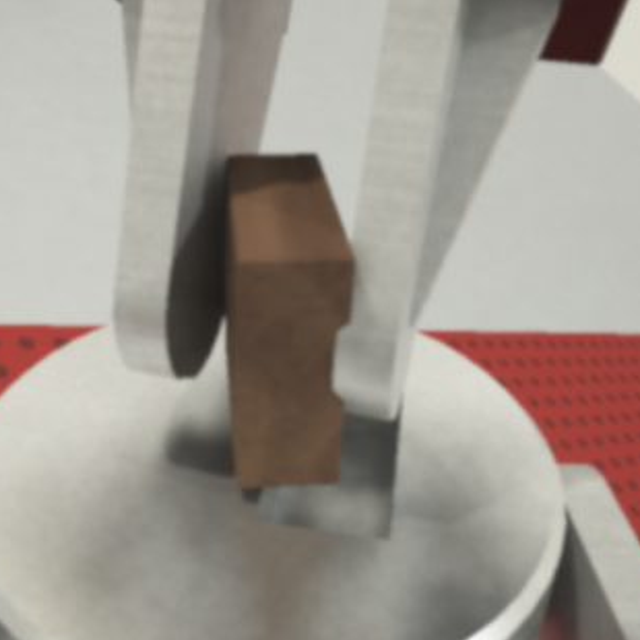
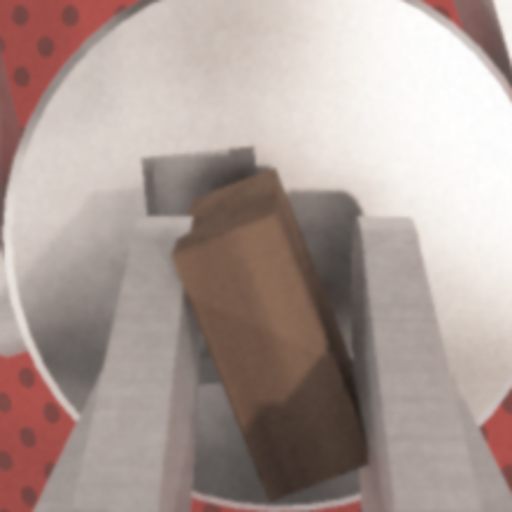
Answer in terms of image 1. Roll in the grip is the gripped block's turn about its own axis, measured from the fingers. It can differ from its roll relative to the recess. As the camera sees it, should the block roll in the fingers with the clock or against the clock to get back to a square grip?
with the clock

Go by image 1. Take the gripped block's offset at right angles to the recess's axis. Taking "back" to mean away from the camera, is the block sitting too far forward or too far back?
too far back

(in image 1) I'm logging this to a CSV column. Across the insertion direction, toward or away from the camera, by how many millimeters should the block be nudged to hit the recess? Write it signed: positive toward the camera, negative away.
2.2

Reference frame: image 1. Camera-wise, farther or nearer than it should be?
Farther

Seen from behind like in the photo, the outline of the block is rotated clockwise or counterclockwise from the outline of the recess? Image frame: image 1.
counterclockwise

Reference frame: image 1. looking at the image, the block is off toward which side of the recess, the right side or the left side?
the left side
